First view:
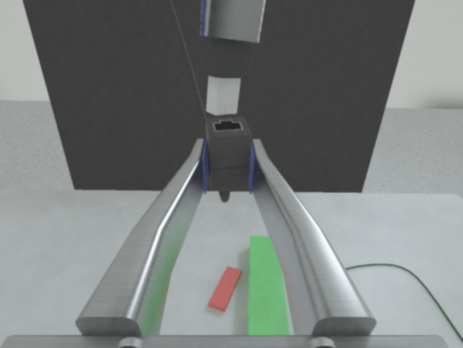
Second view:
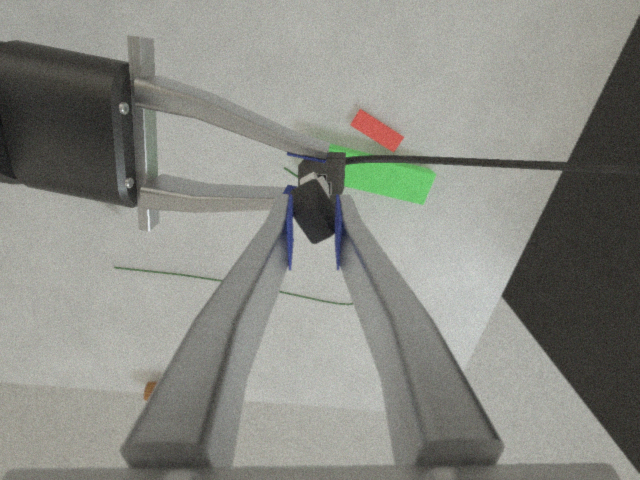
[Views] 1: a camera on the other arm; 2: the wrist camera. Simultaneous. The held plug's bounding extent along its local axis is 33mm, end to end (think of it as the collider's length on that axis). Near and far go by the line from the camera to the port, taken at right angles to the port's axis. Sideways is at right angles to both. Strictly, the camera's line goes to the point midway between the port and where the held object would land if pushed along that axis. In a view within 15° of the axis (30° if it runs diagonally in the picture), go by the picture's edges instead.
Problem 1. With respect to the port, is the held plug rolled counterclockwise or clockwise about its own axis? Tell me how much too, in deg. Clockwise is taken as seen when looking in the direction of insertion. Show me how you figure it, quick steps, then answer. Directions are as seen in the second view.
Across its leading end, its midline runs from (305,190) to (323,181)
Matched to the port, that would run from (303,186) to (324,186)
So it's rolled about 30° counterclockwise
So: Counterclockwise, 30 degrees
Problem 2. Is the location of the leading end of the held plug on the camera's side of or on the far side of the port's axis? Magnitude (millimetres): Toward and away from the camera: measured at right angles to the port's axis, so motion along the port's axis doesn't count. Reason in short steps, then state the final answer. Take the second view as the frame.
The second view: leading end at (314,186), port at (317,187)
The first view: leading end at (221,112), port at (227,126)
Let g be the gap along the axis, d the offset away from the second view's camera, and s the offset to the right in the second view
s ≈ -1.7 mm
In the second view it looks 0.2 mm out along the axis: 0.35 g + 0.94 d + 0.01 s = 0.2
In the first view it looks 5.8 mm out along the axis: 0.89 g - 0.14 d + 0.44 s = 5.8
Solving: g = 7.0 mm, d = -2.4 mm
So: Camera's side, 2.4 mm
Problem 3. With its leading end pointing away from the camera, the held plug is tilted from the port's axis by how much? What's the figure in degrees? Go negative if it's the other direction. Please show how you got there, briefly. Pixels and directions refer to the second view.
Leading end at (314,186)
30 mm back along its center line: (314,222)
If it were straight, that would be at (298,212)
The difference has a component of 1.7 px away from the camera
At about 2.58 px/mm, that's 1.7 / 2.58 = 0.7 mm
Its rear end leans asin(0.7 / 30) = 1° that way, so its leading end points towards the camera
So: -1
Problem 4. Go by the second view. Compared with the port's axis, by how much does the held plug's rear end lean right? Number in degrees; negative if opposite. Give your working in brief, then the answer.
Leading end at (314,186)
30 mm back along its center line: (314,222)
If it were straight, that would be at (298,212)
The difference has a component of 18.2 px right
At about 2.86 px/mm, that's 18.2 / 2.86 = 6.4 mm
Its rear end leans asin(6.4 / 30) = 12° that way, so its leading end points left
So: 12
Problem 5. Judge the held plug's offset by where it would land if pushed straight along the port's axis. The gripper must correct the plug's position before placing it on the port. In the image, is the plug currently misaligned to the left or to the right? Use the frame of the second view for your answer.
To the left
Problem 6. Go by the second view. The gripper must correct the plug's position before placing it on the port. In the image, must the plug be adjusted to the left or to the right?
To the right
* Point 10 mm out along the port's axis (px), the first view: (228,105)
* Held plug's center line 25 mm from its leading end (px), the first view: (227,48)
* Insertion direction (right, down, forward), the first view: [-0.03, 0.79, 0.61]
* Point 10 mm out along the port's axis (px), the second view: (313,195)
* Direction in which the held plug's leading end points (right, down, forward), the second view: [-0.01, -0.55, 0.84]
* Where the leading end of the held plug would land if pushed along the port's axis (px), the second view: (317,181)
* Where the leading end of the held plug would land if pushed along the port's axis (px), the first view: (221,127)
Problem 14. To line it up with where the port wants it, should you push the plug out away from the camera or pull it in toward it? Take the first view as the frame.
Push out
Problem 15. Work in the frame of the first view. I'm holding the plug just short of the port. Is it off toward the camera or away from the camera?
It's off toward the camera.
